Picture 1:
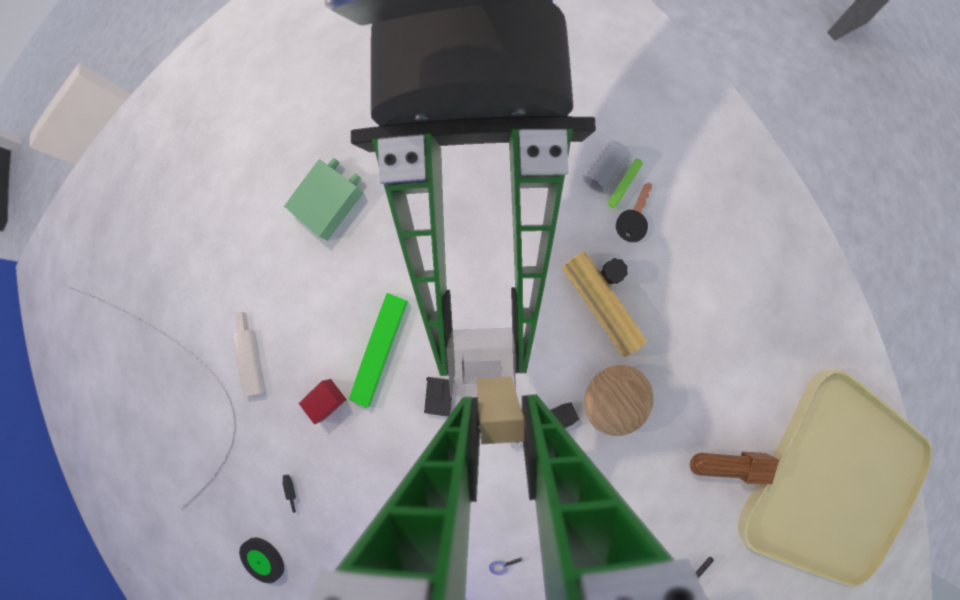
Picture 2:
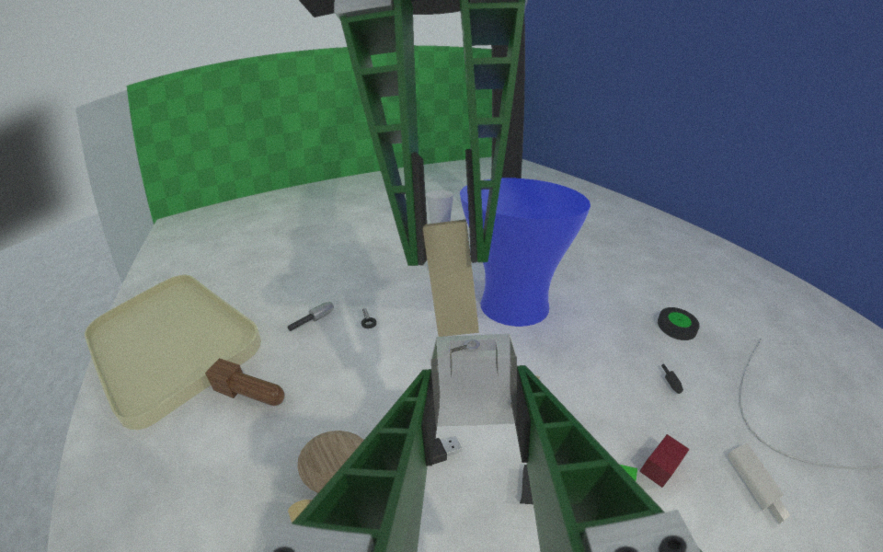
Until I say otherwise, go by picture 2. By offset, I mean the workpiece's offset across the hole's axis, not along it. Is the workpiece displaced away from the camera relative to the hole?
Yes
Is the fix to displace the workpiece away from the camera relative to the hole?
No
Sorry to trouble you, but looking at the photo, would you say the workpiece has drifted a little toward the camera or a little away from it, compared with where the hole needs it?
away
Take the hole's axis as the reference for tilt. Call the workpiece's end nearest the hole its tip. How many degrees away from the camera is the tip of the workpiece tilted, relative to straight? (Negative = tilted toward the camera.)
3.0°
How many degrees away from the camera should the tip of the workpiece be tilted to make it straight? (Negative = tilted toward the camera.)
-3.0°
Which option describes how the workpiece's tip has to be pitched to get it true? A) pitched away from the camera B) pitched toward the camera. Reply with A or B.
B
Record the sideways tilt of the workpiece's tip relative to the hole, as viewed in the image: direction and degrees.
Right, 4.0°
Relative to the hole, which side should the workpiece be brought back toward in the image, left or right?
Right
